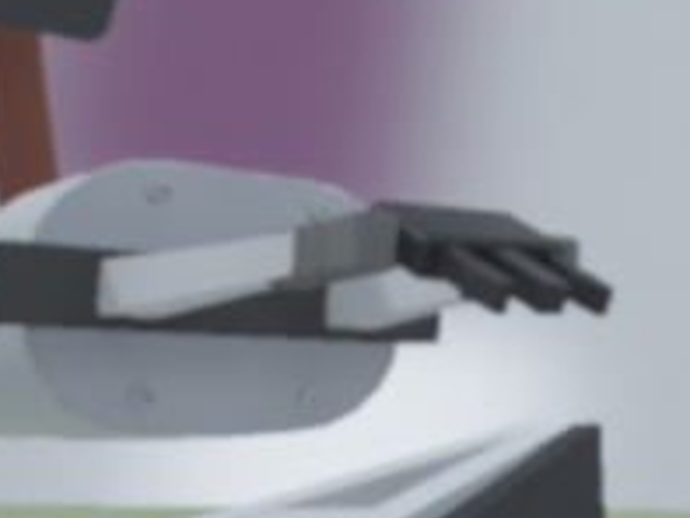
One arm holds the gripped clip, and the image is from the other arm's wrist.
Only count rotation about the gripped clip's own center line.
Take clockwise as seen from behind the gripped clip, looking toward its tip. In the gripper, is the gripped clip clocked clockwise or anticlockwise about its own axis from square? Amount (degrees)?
2° clockwise
